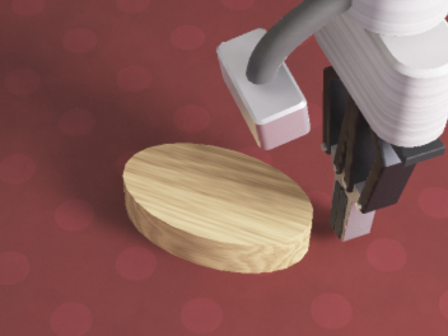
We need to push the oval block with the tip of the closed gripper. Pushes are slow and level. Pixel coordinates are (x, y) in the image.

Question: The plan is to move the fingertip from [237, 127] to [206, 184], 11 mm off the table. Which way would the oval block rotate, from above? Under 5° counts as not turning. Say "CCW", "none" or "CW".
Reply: CCW
